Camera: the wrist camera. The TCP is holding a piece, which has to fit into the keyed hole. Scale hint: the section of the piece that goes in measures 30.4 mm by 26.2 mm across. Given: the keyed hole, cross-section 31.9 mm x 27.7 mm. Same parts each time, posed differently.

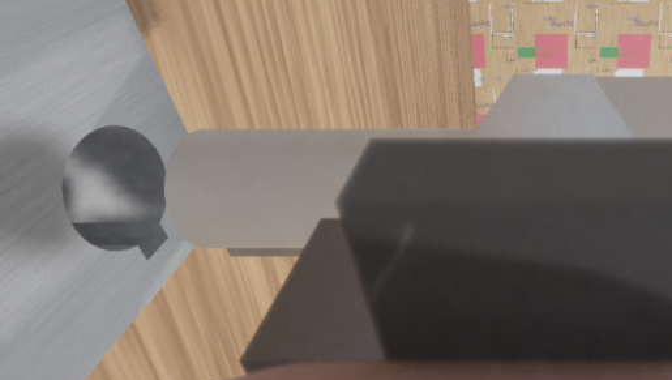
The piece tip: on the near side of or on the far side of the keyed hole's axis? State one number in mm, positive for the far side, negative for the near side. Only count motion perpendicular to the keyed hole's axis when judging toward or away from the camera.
0.0
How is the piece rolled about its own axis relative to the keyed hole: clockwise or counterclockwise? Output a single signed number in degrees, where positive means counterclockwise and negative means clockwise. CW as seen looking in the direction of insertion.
0
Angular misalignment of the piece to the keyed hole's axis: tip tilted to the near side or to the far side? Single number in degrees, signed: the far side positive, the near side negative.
0
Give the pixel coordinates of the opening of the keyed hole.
(121, 188)
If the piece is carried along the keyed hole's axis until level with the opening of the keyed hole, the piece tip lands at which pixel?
(121, 188)

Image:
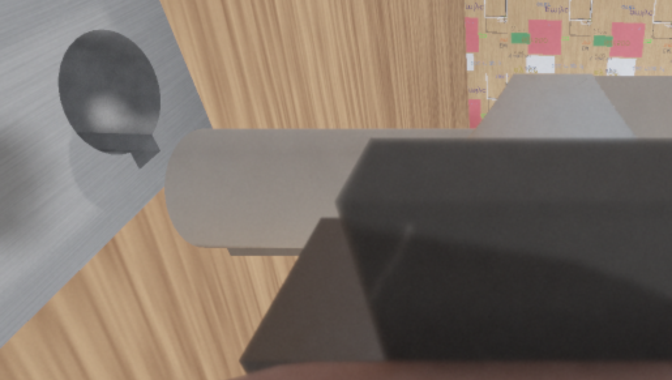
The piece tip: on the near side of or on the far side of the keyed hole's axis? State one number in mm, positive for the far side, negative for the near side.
-4.8
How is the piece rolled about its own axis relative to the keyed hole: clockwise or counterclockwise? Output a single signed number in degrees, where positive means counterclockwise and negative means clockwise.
0
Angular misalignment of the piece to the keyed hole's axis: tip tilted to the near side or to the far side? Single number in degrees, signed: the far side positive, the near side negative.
1
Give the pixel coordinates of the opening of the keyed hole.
(115, 93)
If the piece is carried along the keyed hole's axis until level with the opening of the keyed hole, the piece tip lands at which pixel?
(100, 185)

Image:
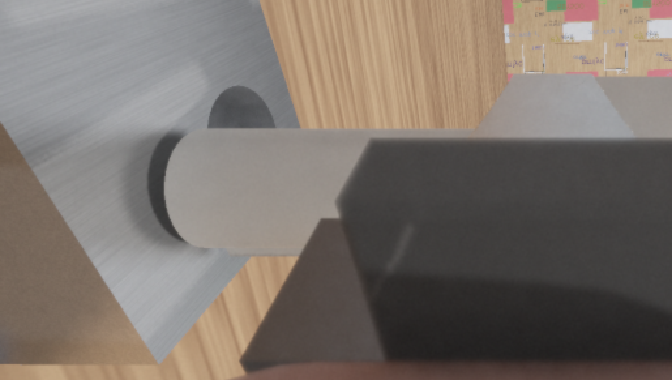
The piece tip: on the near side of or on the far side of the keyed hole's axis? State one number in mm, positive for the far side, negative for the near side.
-19.3
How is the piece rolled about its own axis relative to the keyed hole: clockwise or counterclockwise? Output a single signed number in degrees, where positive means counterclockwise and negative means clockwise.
5
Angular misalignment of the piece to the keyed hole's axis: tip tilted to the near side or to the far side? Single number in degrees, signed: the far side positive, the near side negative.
-3
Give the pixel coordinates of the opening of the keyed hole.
(246, 140)
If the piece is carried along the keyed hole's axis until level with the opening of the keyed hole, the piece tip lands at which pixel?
(193, 188)

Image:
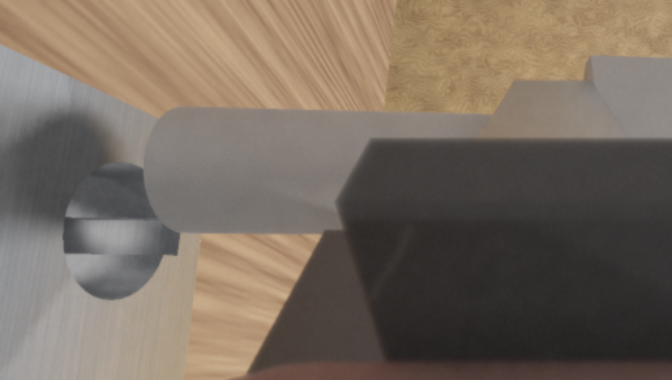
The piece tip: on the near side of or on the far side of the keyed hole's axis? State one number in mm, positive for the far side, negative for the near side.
1.5
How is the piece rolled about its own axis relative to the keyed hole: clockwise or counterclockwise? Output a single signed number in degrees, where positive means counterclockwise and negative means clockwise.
-27
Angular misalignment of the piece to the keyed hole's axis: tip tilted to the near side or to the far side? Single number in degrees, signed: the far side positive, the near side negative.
0
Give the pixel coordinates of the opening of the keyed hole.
(122, 230)
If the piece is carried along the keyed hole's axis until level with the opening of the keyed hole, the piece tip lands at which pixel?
(130, 169)

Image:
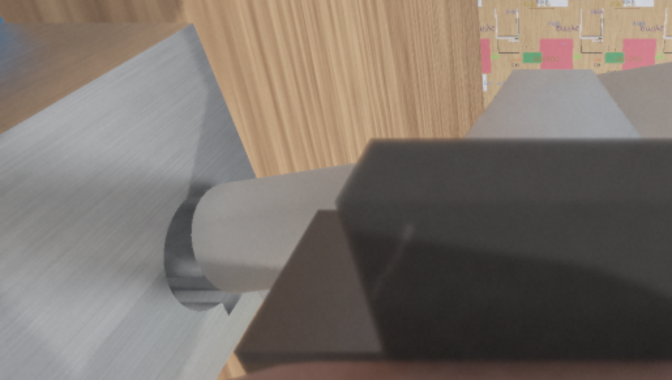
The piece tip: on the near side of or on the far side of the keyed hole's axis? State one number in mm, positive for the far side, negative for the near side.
3.0
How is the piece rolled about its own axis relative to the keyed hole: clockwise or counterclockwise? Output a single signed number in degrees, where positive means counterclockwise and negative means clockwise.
-4
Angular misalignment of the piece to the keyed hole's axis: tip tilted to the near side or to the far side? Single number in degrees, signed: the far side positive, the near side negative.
6
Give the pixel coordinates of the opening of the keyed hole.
(208, 249)
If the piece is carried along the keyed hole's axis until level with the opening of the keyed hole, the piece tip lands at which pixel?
(218, 237)

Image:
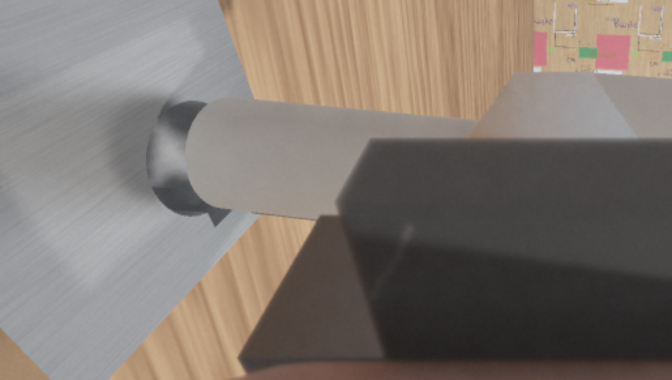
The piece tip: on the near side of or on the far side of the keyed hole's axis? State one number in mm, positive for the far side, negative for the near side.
-1.0
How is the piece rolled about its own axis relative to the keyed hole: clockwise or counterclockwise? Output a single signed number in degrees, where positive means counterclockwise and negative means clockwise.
8
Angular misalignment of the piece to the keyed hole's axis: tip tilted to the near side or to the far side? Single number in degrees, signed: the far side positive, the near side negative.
0
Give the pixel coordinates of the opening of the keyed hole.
(197, 159)
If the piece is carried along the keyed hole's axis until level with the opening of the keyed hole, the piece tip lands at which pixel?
(194, 150)
